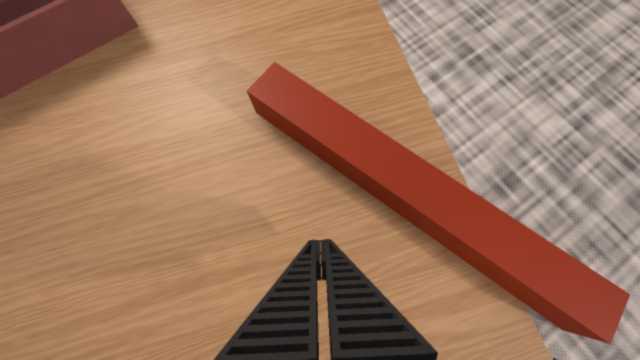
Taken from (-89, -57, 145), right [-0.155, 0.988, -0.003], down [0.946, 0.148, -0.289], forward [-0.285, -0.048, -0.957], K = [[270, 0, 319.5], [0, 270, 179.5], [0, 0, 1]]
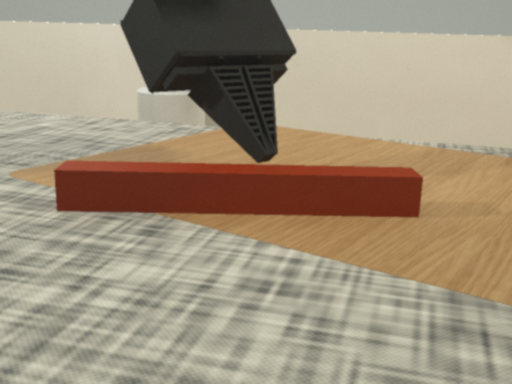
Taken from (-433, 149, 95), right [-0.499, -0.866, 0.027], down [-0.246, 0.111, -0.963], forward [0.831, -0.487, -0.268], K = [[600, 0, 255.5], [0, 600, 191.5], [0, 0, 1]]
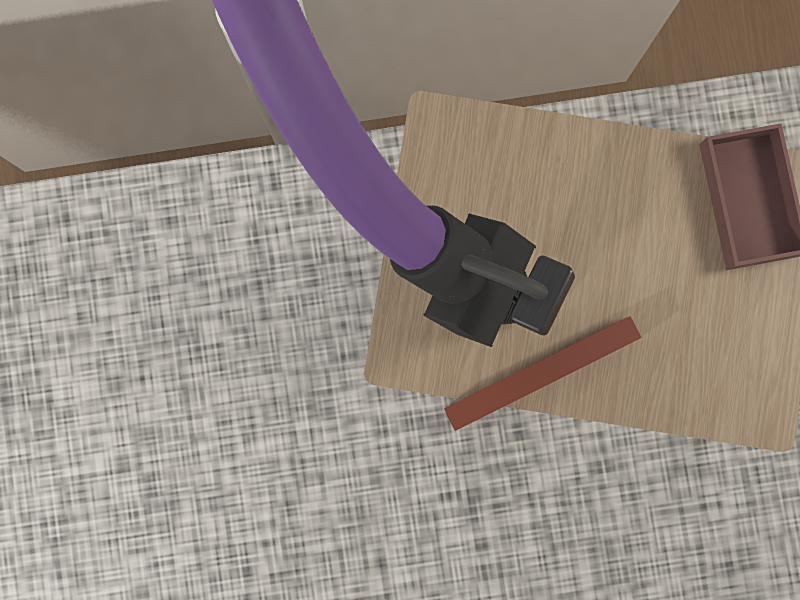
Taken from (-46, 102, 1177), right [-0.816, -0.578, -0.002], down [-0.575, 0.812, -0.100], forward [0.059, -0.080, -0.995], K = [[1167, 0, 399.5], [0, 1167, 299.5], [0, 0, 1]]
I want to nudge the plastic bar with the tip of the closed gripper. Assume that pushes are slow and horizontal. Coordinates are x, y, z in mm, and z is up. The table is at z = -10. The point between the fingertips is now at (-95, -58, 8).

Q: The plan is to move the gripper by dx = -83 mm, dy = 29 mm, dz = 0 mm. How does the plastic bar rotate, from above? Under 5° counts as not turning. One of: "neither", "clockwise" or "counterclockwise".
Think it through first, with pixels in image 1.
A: The push goes from (320, 248) to (392, 109).
In image 1, it goes mostly up.
The center of mass is at (409, 187). Projected to the push's height, it's at (412, 184).
The push's line passes left of the center of mass.
Pushing up, left of the center of mass, turns it clockwise.
Answer: clockwise
